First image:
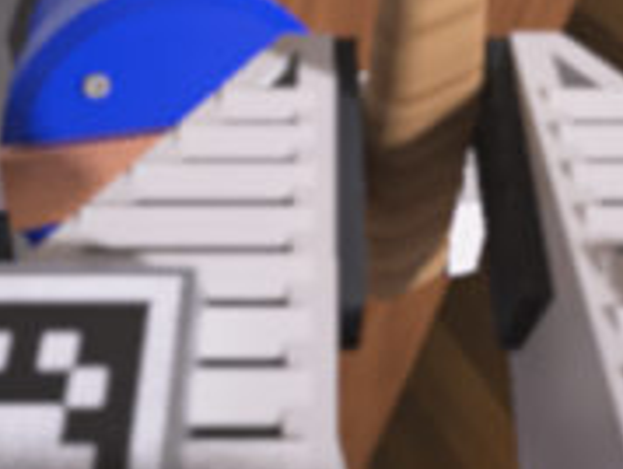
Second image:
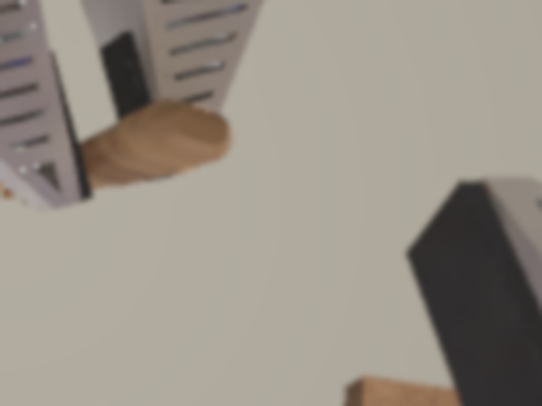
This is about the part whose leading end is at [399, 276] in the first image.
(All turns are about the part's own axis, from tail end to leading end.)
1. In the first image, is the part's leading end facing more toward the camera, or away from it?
Away
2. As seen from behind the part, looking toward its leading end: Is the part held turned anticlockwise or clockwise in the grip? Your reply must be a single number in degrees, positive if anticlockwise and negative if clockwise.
29
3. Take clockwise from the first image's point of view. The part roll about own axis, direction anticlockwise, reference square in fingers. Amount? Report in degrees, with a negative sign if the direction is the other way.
29
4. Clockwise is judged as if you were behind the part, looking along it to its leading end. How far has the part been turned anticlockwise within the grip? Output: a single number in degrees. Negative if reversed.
29
